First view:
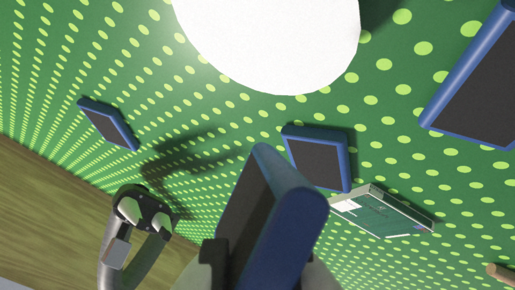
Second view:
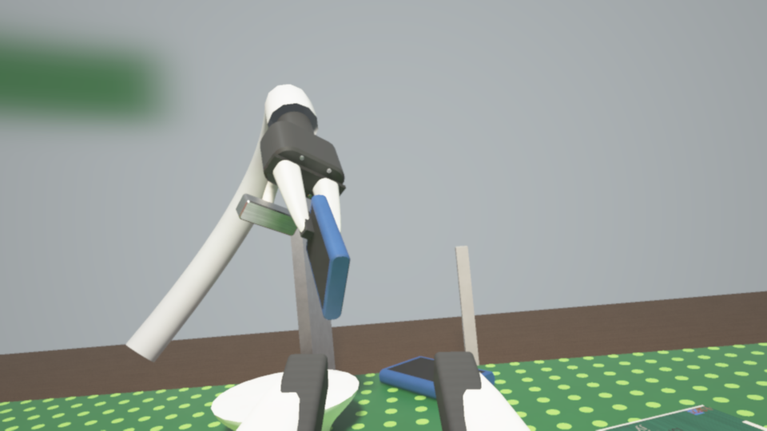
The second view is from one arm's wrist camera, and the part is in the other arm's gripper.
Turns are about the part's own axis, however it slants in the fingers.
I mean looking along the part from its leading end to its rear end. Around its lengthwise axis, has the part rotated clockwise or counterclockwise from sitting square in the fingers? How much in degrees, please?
Counterclockwise, 25.3 degrees
